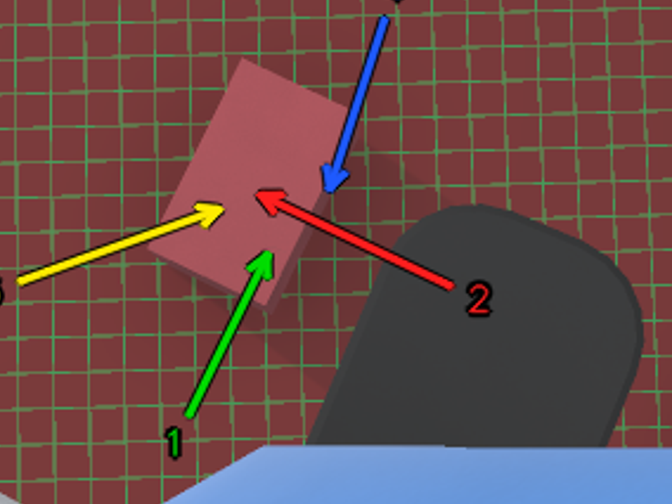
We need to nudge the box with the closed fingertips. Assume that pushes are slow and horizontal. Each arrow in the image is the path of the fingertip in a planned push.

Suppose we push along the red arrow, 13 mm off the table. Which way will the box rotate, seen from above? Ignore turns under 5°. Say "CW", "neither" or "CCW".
neither
